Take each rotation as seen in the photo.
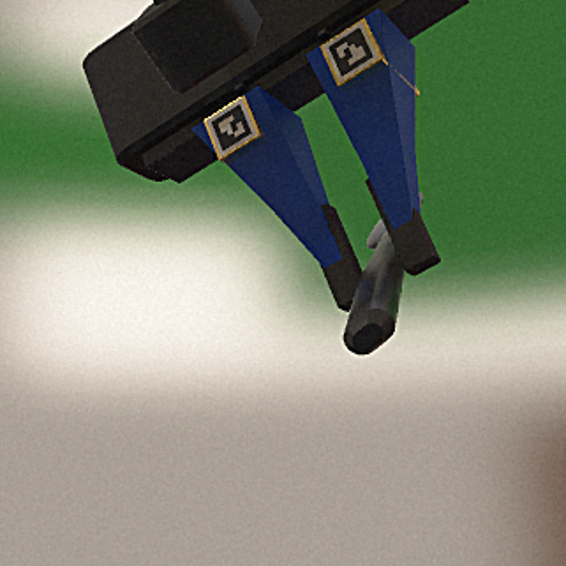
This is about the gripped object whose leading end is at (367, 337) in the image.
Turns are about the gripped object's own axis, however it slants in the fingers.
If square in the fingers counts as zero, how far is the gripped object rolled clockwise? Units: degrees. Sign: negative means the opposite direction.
-11
